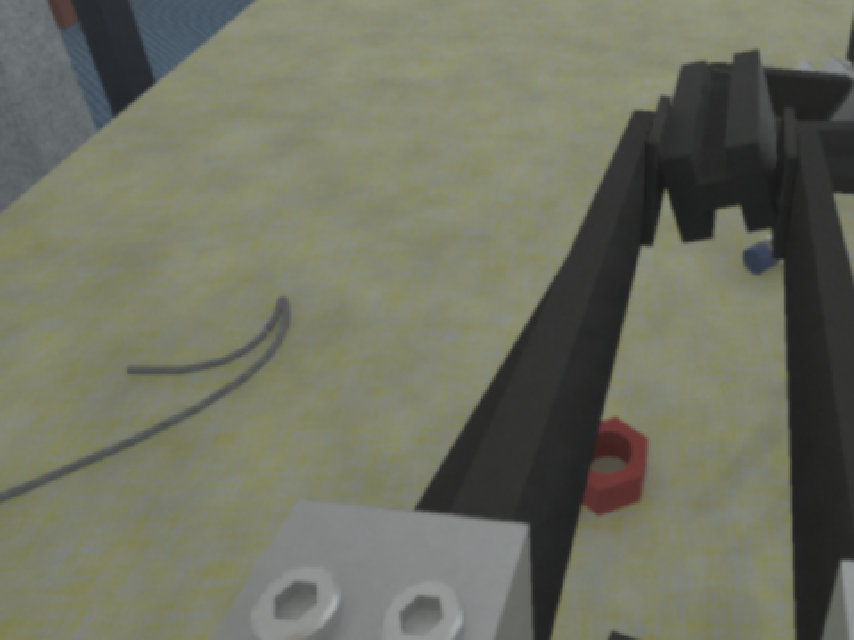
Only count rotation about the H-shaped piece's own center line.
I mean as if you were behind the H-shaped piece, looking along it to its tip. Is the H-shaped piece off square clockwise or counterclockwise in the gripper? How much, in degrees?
counterclockwise, 18°
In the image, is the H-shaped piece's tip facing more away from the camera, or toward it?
away
